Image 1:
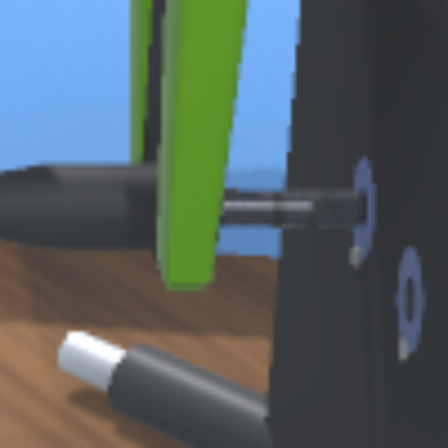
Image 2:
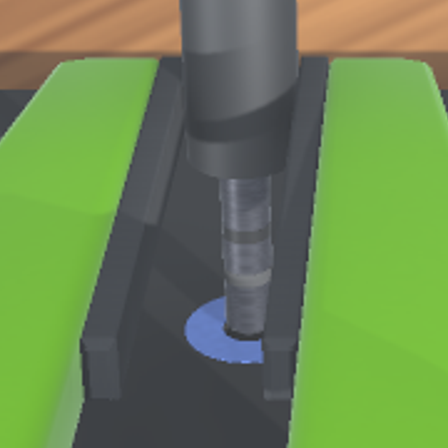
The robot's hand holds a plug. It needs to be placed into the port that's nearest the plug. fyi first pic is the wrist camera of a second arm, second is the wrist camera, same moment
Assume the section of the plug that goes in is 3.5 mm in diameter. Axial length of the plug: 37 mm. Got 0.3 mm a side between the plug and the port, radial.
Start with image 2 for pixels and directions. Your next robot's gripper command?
It's lined up and straight, so slide it straight in.
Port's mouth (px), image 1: [363, 209]
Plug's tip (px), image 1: [361, 209]
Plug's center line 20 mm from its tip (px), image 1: [150, 207]
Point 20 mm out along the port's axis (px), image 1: [151, 207]
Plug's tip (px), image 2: [250, 325]
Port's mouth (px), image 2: [250, 327]
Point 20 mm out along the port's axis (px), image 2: [241, 77]
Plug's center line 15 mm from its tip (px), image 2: [243, 140]
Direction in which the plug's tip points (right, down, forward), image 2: [0.00, 0.92, 0.38]
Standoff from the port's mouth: 0.0002 m
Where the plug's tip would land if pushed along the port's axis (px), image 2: [250, 327]
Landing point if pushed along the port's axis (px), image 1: [363, 209]
